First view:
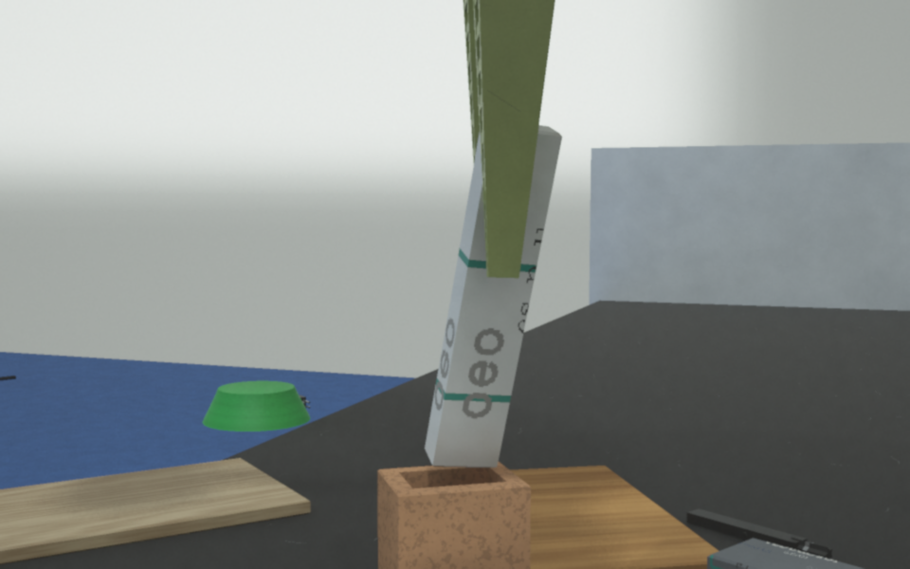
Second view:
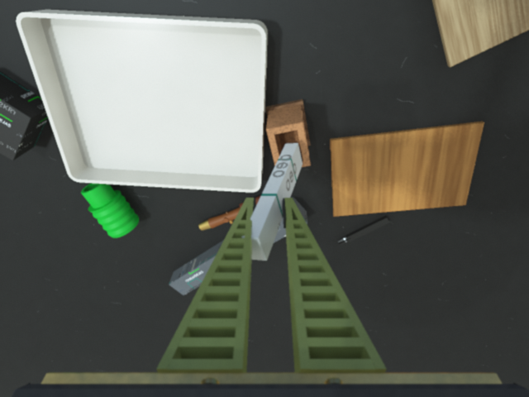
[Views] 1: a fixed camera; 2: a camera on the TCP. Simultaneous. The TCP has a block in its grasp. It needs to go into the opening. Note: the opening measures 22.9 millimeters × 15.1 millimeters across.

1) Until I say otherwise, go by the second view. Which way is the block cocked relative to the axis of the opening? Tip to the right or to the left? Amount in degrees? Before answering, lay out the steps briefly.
Tip at [294, 153]
50 mm back along its center line: [273, 204]
If it were straight, that would be at [296, 195]
The difference has a component of 23.8 px to the left
At about 1.86 px/mm, that's 23.8 / 1.86 = 12.8 mm
Its tail end leans asin(12.8 / 50) = 15° that way, so its tip points to the right
Answer: right, 15°
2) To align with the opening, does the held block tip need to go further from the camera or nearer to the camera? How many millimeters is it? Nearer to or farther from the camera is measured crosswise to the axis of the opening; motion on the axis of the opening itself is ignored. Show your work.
The second view: tip at [294, 153], opening at [289, 148]
The first view: tip at [460, 459], opening at [452, 476]
Let g be the gap along the axis, d the offset away from the second view's camera, and s the offset to the right in the second view
s ≈ 3.4 mm
In the second view it looks 3.5 mm out along the axis: 0.42 g + 0.91 d - 0.02 s = 3.5
In the first view it looks 4.1 mm out along the axis: 0.97 g + 0.03 d + 0.26 s = 4.1
Solving: g = 3.2 mm, d = 2.4 mm
Answer: nearer, 2.4 mm
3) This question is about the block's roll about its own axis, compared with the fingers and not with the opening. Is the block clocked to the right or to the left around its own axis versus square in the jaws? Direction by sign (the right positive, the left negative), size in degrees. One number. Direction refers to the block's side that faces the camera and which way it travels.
-15
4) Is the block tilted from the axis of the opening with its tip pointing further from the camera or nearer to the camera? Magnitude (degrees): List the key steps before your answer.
Tip at [294, 153]
50 mm back along its center line: [273, 204]
If it were straight, that would be at [296, 195]
The difference has a component of 10.1 px further from the camera
At about 1.54 px/mm, that's 10.1 / 1.54 = 6.6 mm
Its tail end leans asin(6.6 / 50) = 8° that way, so its tip points nearer to the camera
Answer: nearer, 8°
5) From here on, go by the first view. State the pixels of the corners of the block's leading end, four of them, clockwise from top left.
[427, 451], [485, 453], [493, 467], [434, 466]
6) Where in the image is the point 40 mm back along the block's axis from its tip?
[488, 307]
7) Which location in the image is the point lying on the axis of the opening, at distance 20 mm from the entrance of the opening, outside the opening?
[452, 394]
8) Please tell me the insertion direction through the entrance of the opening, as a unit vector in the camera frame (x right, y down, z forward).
[0.00, 1.00, 0.08]
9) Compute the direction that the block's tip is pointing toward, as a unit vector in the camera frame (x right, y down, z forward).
[-0.16, 0.94, 0.31]
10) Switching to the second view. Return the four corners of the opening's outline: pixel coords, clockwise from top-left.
[274, 134], [297, 129], [303, 161], [281, 165]
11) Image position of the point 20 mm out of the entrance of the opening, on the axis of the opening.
[289, 162]
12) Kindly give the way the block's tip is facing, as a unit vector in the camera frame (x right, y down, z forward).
[0.29, -0.65, 0.70]
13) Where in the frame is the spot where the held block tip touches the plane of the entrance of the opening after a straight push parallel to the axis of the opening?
[294, 151]
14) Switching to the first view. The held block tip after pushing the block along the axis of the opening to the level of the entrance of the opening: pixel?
[460, 473]
